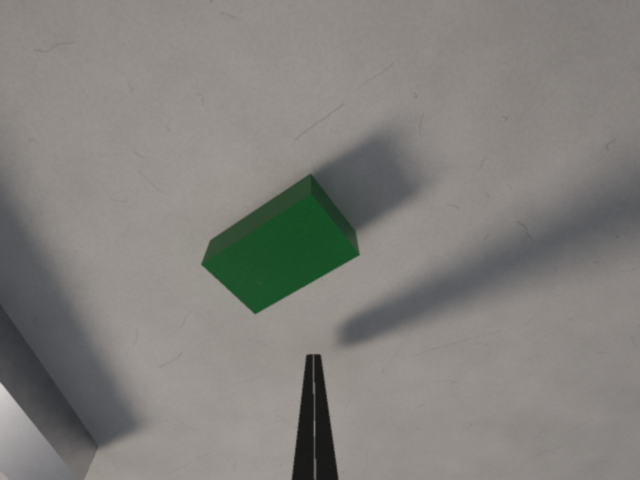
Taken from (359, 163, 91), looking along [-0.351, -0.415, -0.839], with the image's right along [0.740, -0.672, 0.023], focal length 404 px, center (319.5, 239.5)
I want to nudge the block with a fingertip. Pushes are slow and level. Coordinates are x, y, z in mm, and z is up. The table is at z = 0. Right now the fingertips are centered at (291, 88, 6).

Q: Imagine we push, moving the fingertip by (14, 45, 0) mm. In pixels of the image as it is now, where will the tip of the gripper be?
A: (234, 252)

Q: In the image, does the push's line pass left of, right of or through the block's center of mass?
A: Left of it

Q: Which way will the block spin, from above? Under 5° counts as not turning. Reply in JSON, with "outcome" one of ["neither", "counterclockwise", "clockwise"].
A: {"outcome": "clockwise"}

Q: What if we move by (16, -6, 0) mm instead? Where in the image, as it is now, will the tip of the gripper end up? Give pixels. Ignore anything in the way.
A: (364, 349)
